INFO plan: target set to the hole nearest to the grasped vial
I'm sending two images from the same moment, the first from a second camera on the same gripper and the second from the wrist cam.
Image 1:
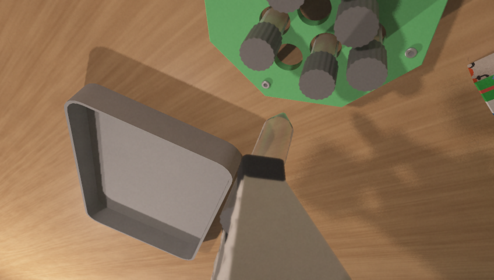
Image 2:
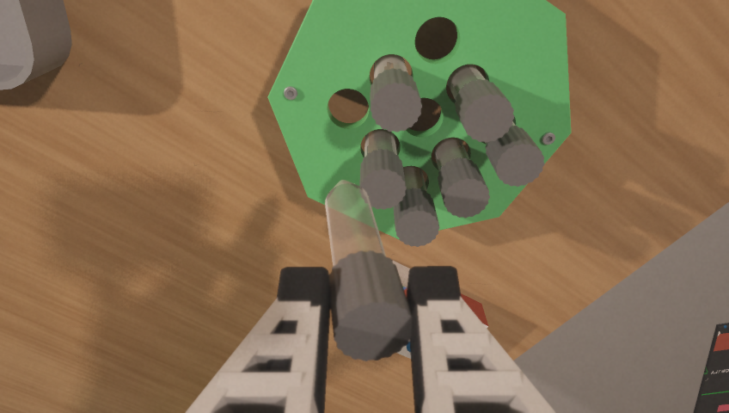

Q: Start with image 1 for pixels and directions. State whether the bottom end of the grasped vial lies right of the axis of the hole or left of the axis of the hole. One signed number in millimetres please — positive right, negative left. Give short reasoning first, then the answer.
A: Leading end at [283, 115], hole at [287, 57]
Gap along the axis ≈ 41.0 mm
Pushed straight in, it lands at [300, 62]
Its miss has a component of 13.6 px right
Scale that way ≈ 2.08 px/mm
Offset = 13.6 / 2.08 = 6.5 mm
Answer: 6.5
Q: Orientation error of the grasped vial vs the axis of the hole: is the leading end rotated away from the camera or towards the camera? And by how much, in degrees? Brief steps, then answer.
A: If it were straight, the grasped vial would be seen about 41° from end-on
It's seen about 33° from end-on
Its tail end leans 41 - 33 = 8° towards the camera, so its leading end points away from the camera
Answer: away, 8 degrees
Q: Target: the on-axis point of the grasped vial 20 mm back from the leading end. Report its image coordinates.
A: [272, 145]
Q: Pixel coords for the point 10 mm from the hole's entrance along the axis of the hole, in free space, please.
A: [283, 68]
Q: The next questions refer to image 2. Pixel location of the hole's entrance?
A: [348, 109]
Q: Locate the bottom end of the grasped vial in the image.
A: [343, 184]
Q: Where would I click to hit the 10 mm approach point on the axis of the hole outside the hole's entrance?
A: [347, 119]
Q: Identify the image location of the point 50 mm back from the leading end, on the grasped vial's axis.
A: [370, 314]
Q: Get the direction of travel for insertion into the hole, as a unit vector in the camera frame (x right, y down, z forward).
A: [0.00, -0.52, 0.85]
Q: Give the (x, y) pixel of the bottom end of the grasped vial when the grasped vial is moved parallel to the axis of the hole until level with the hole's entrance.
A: [348, 127]
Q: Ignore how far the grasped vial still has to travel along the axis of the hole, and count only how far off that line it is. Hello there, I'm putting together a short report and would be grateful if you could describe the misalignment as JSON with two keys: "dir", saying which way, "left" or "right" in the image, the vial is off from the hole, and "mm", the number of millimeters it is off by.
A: {"dir": "right", "mm": 0.7}
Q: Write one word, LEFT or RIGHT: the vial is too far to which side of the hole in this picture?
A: RIGHT
